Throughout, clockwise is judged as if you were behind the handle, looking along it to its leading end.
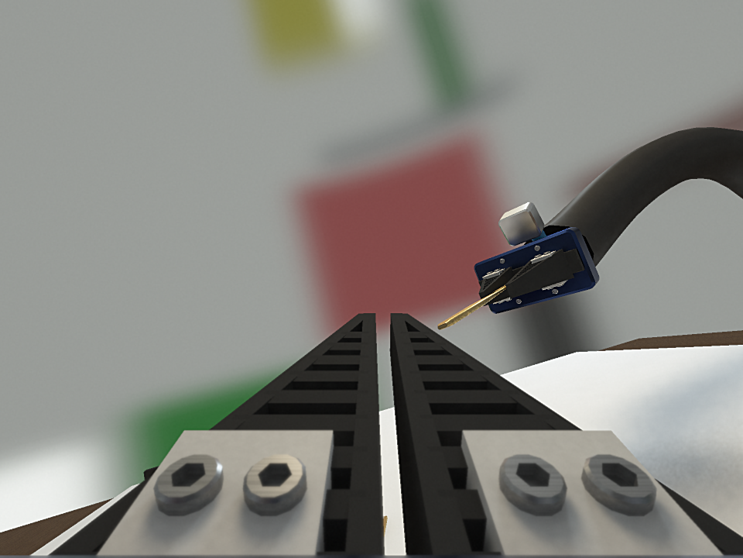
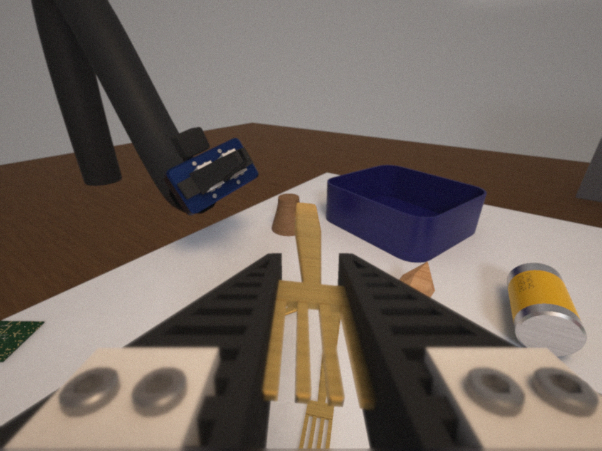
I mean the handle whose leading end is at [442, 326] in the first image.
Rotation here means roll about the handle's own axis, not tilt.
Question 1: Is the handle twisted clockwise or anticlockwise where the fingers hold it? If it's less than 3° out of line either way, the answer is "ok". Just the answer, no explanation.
Clockwise

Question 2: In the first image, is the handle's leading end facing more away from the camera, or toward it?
Toward
